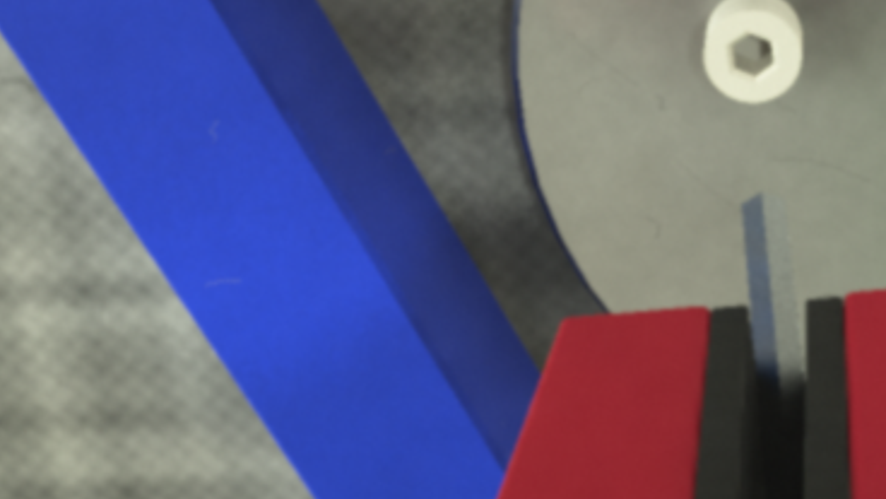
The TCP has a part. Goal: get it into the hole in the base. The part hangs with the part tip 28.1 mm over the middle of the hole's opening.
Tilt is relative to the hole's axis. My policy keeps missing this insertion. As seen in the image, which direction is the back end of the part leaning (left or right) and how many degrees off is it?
Right, 6 degrees

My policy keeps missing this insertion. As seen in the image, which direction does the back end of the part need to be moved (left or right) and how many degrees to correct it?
Left, 6 degrees

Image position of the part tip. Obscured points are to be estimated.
(764, 209)

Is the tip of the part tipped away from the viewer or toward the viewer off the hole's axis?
Toward

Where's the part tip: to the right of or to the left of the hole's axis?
Right

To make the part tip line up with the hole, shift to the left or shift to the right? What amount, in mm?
1.5 mm left

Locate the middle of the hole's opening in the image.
(752, 56)

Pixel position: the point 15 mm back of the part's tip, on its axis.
(779, 363)

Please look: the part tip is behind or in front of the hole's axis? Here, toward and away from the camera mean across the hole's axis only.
Behind

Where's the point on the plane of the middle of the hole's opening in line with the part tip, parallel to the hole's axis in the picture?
(770, 65)

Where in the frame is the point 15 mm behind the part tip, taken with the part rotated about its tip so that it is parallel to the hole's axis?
(759, 309)

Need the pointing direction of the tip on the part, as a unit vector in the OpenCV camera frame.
[-0.06, -0.67, 0.74]

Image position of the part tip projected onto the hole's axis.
(742, 198)

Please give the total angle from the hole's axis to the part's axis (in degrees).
17
